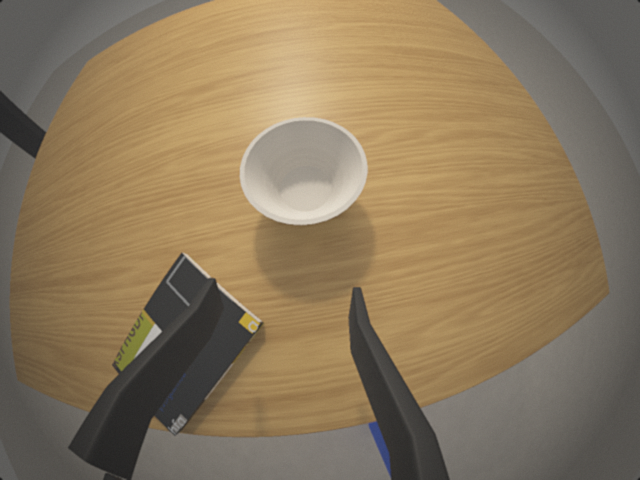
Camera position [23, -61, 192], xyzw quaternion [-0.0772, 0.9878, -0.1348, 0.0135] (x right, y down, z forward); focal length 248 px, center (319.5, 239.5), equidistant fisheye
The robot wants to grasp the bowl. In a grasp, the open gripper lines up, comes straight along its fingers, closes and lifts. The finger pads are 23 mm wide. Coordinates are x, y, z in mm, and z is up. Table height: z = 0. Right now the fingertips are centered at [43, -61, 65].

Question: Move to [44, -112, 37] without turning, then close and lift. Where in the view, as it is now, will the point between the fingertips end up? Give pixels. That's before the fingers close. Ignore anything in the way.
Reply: [303, 224]

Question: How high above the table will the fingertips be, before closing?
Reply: 37 mm

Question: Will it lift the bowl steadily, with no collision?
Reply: No
